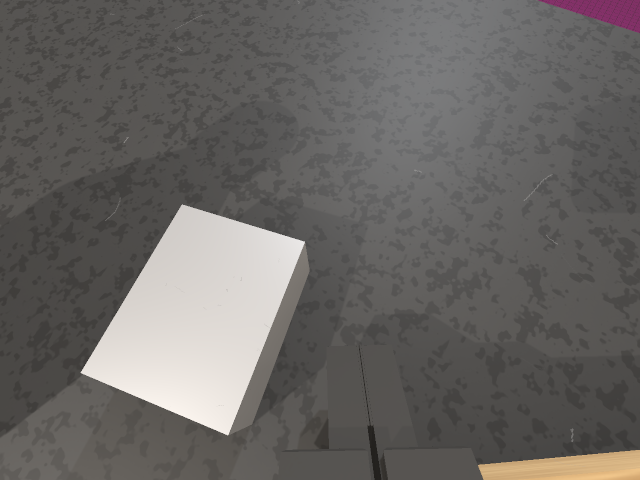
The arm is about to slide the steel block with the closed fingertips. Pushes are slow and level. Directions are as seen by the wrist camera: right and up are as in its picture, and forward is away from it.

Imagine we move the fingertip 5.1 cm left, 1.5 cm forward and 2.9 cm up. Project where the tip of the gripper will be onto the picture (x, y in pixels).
(219, 272)

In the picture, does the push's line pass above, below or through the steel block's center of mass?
Above it

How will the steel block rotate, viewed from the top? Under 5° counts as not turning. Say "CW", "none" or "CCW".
CCW

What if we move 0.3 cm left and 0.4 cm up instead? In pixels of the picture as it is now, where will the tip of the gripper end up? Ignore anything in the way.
(350, 349)
